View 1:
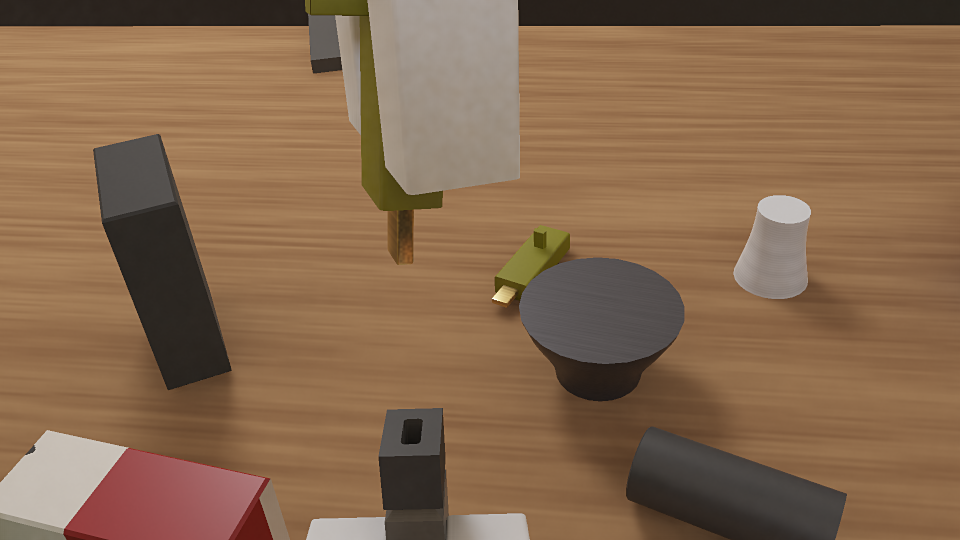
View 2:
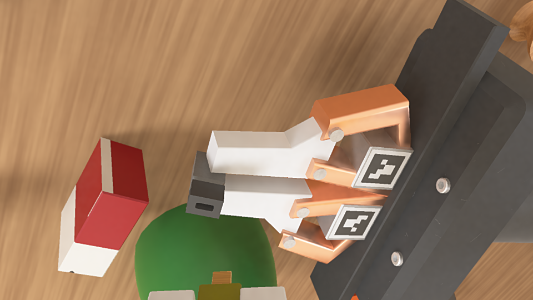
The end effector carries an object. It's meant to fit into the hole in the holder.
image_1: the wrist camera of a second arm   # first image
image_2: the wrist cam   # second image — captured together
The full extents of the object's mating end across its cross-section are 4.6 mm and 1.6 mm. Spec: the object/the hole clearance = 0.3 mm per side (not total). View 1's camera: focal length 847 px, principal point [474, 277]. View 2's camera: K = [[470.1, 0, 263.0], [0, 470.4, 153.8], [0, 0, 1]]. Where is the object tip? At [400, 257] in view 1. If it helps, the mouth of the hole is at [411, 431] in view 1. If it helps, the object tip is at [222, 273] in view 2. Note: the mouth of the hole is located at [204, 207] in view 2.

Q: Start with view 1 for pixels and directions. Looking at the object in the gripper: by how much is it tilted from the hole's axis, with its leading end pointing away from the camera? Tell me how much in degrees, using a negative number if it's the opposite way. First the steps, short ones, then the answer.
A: If it were straight, the object would be seen about 69° from end-on
It's seen about 70° from end-on
Its rear end leans 70 - 69 = 1° away from the camera, so its leading end points towards the camera
Answer: -1

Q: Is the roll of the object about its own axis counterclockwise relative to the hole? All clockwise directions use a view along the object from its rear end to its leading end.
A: yes

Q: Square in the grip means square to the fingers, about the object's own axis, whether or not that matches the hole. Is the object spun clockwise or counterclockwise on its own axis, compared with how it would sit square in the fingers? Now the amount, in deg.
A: counterclockwise, 1 degree

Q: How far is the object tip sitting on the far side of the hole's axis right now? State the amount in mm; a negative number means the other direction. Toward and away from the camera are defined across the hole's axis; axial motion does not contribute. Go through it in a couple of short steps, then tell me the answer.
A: View 1: leading end at [400, 257], hole at [411, 431]
View 2: leading end at [222, 273], hole at [204, 207]
Let g be the gap along the axis, d the offset away from view 1's camera, and s the offset to the right in view 1
s ≈ 0.1 mm
In view 1 it looks 16.9 mm out along the axis: 0.84 g + 0.54 d = 16.9
In view 2 it looks 6.1 mm across the axis (right is positive): -1.0 d + 0.01 s = 6.1
Solving: g = 24.0 mm, d = -6.1 mm
Answer: -6.1

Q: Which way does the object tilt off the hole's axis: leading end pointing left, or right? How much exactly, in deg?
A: left, 4 degrees

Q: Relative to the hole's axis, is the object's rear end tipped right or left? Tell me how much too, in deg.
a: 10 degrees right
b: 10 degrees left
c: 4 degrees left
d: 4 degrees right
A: d
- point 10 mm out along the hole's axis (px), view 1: [406, 354]
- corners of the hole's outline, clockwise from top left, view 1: [404, 419], [423, 418], [420, 443], [400, 444]
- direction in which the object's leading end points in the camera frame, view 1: [-0.04, 0.93, 0.36]
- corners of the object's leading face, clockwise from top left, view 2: [212, 271], [231, 270], [232, 275], [213, 276]
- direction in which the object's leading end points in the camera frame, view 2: [-0.02, -0.50, 0.87]
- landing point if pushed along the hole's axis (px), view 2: [226, 209]
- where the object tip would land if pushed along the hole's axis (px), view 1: [415, 462]

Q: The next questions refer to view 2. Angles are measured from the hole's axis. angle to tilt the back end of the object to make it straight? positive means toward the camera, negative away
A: -4°
